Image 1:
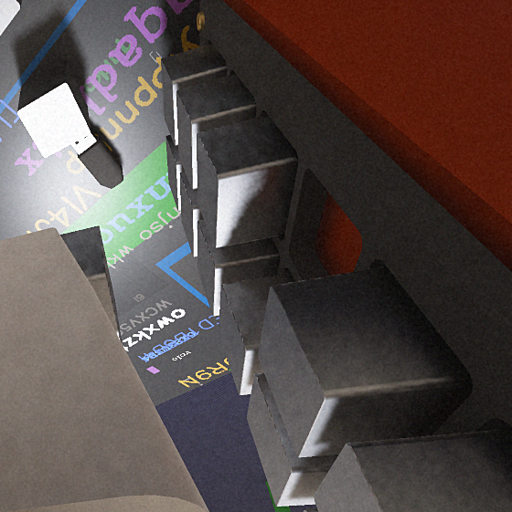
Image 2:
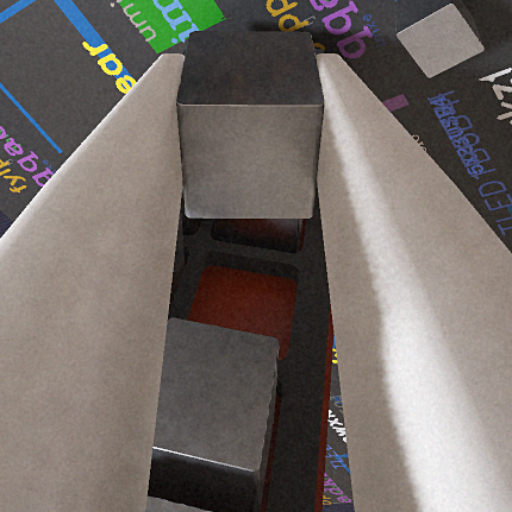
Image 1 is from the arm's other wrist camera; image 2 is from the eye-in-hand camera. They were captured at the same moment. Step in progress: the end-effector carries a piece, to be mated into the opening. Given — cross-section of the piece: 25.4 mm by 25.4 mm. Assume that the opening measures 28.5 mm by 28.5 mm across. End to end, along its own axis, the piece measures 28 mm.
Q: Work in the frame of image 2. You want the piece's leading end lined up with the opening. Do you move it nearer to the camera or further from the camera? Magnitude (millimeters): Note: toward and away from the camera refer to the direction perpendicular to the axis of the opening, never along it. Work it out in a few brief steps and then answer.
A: Image 2: leading end at (249, 172), opening at (241, 300)
Image 1: leading end at (111, 289), opening at (318, 248)
Let g be the gap along the axis, d the offset away from image 2's camera, and s the offset to the right in image 2
s ≈ 1.6 mm
In image 2 it looks 25.2 mm out along the axis: 0.57 g + 0.82 d - 0.01 s = 25.2
In image 1 it looks 44.6 mm out along the axis: 0.93 g + 0.31 d - 0.21 s = 44.6
Solving: g = 49.5 mm, d = -3.7 mm
Final answer: Further, 3.7 mm
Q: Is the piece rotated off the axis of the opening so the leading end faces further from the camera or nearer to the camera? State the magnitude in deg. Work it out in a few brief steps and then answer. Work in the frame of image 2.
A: Leading end at (249, 172)
20 mm back along its center line: (250, 98)
If it were straight, that would be at (250, 96)
The difference has a component of 1.8 px nearer to the camera
At about 2.91 px/mm, that's 1.8 / 2.91 = 0.6 mm
Its rear end leans asin(0.6 / 20) = 2° that way, so its leading end points further from the camera
Final answer: Further, 2°
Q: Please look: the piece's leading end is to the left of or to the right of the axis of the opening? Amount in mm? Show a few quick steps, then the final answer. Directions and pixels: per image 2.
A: Leading end at (249, 172), opening at (241, 300)
Gap along the axis ≈ 49.6 mm
Pushed straight in, it lands at (247, 313)
Its miss has a component of 5.9 px to the right
Scale that way ≈ 3.75 px/mm
Offset = 5.9 / 3.75 = 1.6 mm
Final answer: Right, 1.6 mm
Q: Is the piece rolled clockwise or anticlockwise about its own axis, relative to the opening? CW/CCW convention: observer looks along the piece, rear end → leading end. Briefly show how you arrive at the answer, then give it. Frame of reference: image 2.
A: Across its leading end, its midline runs from (190, 172) to (307, 173)
Matched to the opening, that would run from (192, 164) to (307, 181)
So it's rolled about 11° anticlockwise
Final answer: Anticlockwise
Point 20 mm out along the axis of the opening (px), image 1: (229, 264)
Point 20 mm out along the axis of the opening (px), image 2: (241, 250)
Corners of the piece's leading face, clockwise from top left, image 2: (195, 133), (303, 134), (313, 219), (184, 218)
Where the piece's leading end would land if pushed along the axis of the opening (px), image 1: (327, 250)
